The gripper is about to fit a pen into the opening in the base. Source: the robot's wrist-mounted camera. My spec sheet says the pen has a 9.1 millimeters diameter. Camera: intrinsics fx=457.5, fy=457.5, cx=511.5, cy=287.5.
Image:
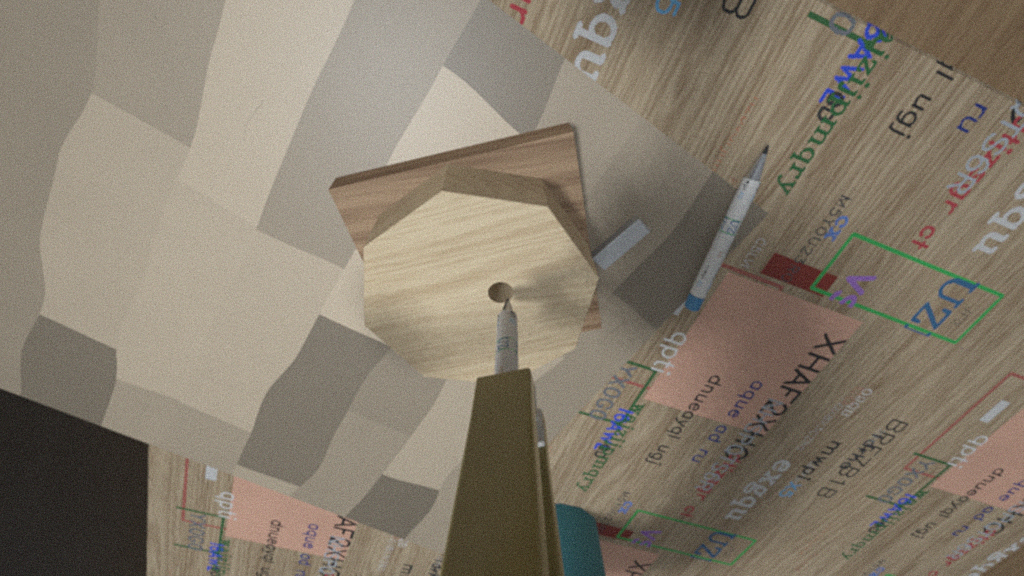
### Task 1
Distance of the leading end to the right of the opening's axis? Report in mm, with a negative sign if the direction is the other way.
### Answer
3
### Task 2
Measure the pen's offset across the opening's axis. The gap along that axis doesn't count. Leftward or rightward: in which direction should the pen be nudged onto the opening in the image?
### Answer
Leftward
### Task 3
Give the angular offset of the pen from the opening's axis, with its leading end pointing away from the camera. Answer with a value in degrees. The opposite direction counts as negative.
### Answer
7
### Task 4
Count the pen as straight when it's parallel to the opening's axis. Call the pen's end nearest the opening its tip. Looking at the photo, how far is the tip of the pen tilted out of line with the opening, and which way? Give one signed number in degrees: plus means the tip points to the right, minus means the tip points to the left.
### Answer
2°
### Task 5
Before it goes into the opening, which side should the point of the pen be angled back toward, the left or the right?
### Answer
It should be angled back toward the left.
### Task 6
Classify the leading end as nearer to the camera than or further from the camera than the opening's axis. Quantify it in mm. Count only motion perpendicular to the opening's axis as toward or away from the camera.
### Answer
Nearer, 1 mm
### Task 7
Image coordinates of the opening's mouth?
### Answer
(500, 292)
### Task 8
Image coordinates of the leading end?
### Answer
(507, 298)
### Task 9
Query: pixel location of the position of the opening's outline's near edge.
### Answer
(500, 282)
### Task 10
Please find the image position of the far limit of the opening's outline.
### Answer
(501, 302)
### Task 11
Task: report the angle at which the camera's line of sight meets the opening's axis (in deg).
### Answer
35°
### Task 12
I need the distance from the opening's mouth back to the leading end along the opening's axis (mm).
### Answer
7 mm
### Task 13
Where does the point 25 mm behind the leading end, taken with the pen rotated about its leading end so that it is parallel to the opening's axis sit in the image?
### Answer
(509, 332)
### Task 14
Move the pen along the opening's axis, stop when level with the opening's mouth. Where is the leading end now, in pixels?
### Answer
(507, 291)
